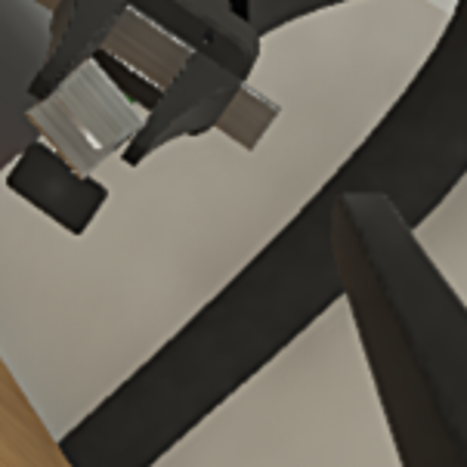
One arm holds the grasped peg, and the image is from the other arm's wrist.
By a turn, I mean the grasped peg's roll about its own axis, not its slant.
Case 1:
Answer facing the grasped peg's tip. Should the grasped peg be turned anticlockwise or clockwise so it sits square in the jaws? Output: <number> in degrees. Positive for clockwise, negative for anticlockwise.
-14
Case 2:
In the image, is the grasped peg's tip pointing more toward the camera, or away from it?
Toward
